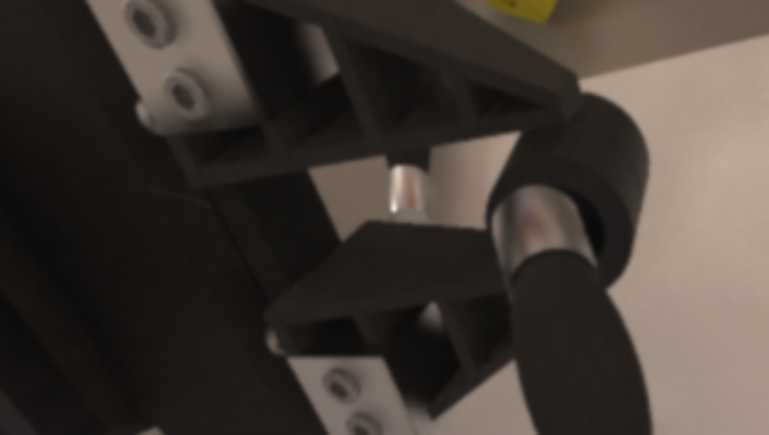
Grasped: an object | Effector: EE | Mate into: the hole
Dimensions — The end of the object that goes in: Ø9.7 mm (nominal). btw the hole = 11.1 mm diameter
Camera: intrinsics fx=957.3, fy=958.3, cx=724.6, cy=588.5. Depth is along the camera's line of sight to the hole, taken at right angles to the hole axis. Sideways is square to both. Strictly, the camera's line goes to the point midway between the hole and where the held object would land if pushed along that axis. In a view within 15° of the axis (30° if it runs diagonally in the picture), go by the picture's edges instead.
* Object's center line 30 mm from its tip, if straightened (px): (477, 371)
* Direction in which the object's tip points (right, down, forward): [-0.28, -0.78, 0.56]
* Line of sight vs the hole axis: 27 degrees
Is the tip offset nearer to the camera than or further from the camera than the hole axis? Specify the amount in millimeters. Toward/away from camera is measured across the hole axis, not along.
Nearer, 6 mm
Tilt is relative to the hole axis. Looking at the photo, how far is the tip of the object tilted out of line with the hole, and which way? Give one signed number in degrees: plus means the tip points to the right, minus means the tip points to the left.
-21°
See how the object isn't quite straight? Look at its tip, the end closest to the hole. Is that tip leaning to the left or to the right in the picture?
Left
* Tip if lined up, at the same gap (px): (543, 278)
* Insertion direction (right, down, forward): [0.03, -0.71, 0.71]
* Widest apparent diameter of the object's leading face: 83 px
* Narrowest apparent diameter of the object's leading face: 75 px
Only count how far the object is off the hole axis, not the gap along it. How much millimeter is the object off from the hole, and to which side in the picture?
3 mm to the left
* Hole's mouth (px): (559, 232)
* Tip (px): (536, 224)
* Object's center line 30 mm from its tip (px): (590, 407)
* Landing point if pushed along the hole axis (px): (553, 180)
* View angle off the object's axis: 33 degrees
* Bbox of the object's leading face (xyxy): [493, 185, 576, 260]
